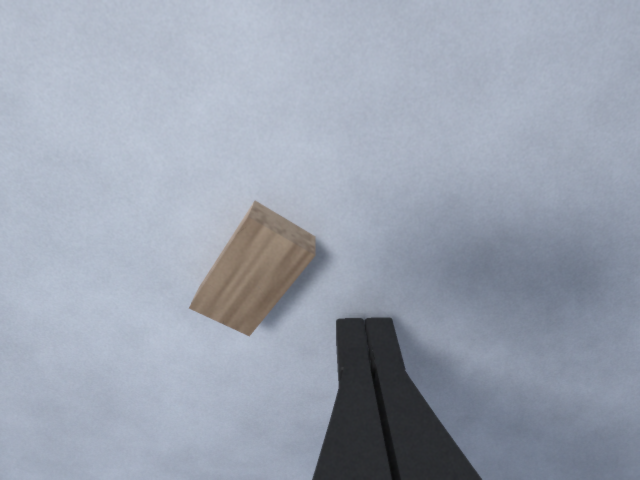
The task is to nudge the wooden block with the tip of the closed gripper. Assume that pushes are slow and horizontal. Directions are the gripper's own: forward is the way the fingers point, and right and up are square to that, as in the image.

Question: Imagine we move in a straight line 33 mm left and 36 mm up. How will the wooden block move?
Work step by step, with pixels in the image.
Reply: The push goes from (363, 329) to (253, 240).
In the image, it goes mostly left.
The center of mass is at (252, 272).
The push's line passes above the center of mass.
Pushing left, above the center of mass, turns it counterclockwise.
Answer: It slides, and turns counterclockwise by about 45° (seen from above).

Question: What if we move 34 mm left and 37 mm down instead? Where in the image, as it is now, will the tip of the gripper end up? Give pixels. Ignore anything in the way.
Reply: (273, 398)
